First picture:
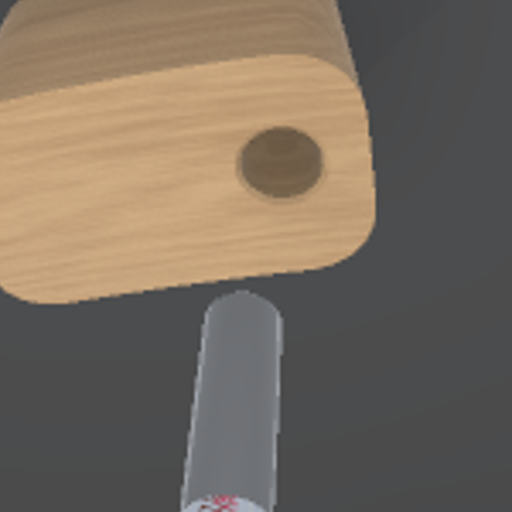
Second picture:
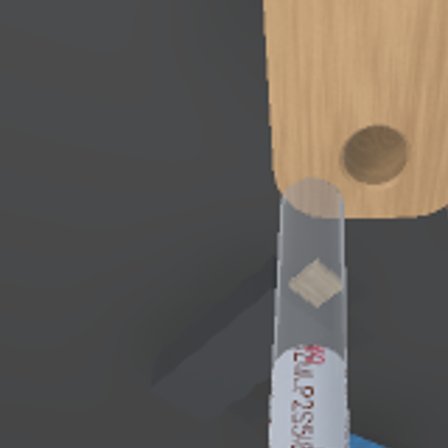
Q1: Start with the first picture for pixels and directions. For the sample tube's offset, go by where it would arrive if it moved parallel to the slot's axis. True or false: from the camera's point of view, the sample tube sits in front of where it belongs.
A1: False
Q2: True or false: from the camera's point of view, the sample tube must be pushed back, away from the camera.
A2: False
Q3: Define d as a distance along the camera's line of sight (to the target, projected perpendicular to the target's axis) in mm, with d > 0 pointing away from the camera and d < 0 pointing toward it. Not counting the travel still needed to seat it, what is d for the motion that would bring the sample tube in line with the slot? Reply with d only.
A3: -13.3
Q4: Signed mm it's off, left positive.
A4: 7.4 mm
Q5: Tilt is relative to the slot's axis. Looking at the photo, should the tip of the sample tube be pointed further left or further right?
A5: It should be pointed further left.
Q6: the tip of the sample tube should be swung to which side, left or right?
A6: left
